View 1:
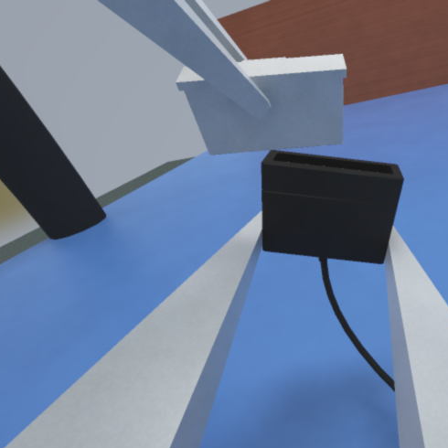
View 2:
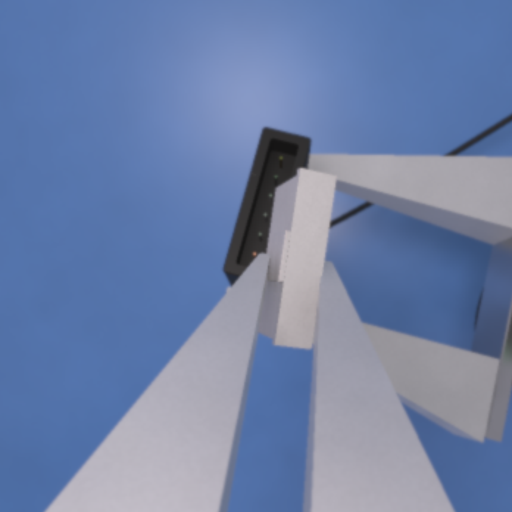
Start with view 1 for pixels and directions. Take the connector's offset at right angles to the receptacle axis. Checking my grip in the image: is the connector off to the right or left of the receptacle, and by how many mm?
Left, 18 mm

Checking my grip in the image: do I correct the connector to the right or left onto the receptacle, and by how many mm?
Right, 18 mm

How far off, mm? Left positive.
18 mm

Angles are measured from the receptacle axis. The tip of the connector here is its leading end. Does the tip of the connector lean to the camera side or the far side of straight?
It leans to the far side, by 18.4°.

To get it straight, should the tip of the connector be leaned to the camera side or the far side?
Lean it 18.4° to the camera side.

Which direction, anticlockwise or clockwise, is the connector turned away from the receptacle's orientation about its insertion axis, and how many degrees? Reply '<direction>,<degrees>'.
anticlockwise,7.7

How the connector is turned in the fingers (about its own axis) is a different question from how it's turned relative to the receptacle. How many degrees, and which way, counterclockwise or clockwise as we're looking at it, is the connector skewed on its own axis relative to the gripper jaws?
1.6 degrees clockwise

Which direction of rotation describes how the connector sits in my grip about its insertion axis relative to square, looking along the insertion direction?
Clockwise

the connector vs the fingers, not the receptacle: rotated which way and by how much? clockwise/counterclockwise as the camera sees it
clockwise, 1.6°

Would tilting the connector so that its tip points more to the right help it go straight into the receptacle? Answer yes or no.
no

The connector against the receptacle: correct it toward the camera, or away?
away

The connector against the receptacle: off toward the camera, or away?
toward the camera
